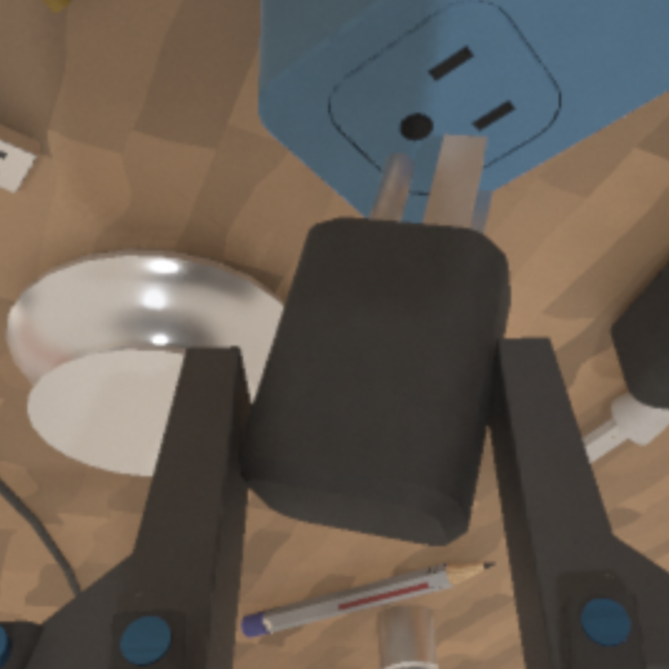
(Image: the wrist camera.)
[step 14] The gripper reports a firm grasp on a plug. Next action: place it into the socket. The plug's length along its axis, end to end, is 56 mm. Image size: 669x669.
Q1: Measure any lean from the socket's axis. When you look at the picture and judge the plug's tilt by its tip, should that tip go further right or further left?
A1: The tip should go further left.

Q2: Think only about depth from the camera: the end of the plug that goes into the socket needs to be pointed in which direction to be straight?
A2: Away from the camera

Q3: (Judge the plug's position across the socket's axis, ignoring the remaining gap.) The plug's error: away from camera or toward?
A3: Away from the camera.

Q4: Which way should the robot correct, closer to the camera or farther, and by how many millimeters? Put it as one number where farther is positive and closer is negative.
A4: -2 mm

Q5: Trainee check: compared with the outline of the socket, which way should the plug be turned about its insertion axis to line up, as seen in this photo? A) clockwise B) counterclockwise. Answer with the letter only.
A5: B

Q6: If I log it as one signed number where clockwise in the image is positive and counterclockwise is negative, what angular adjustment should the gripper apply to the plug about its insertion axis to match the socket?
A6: -28°

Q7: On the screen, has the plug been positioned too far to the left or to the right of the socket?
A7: It has been positioned too far to the left.
